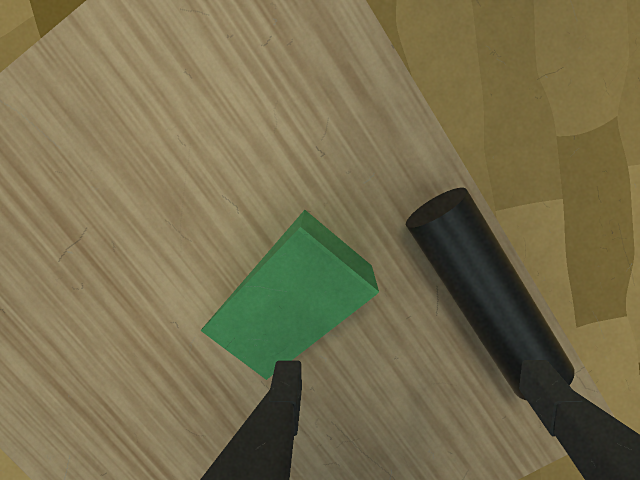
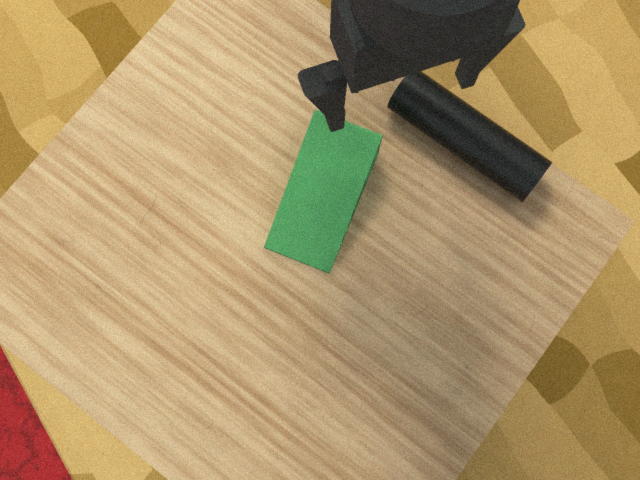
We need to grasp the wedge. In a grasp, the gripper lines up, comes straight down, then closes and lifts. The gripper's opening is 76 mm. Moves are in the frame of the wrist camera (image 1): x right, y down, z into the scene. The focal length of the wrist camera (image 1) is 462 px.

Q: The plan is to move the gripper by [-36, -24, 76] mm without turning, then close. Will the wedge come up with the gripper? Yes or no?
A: No
